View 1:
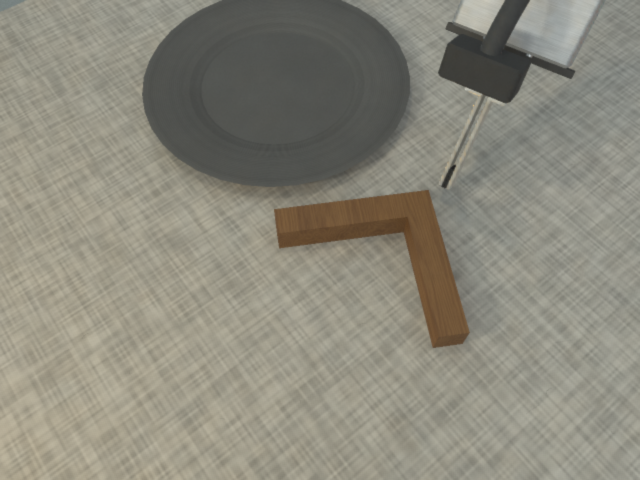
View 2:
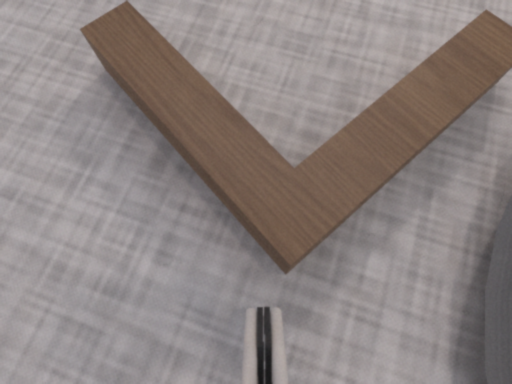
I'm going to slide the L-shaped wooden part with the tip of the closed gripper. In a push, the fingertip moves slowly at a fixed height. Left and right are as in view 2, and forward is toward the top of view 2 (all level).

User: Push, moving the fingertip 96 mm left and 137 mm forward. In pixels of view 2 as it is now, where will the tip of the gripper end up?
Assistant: [51, 8]

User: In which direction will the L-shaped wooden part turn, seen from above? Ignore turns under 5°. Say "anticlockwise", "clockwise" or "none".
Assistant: none

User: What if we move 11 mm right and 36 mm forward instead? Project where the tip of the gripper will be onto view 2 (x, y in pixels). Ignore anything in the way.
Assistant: [293, 221]

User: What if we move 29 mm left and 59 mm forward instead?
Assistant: [184, 162]

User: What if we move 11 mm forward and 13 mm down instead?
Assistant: [263, 296]

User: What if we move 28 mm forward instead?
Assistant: [263, 244]
